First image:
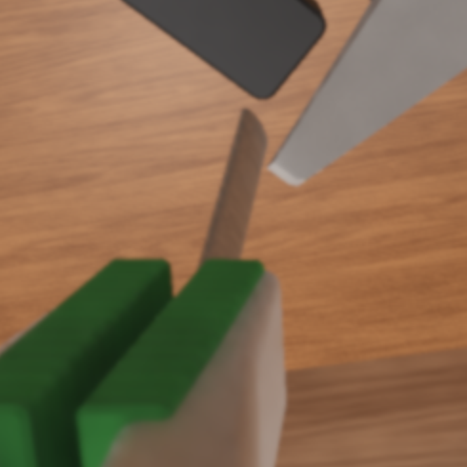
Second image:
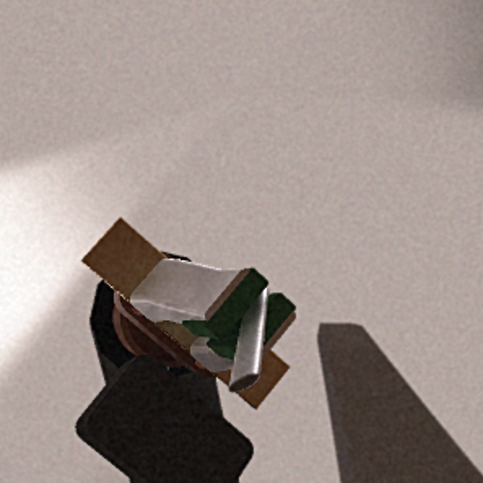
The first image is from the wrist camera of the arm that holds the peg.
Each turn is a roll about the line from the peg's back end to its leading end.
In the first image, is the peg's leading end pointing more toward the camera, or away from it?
Away

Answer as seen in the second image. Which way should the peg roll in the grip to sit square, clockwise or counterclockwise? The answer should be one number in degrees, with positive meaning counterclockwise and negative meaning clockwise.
15

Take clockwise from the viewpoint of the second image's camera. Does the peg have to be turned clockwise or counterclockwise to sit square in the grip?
Counterclockwise
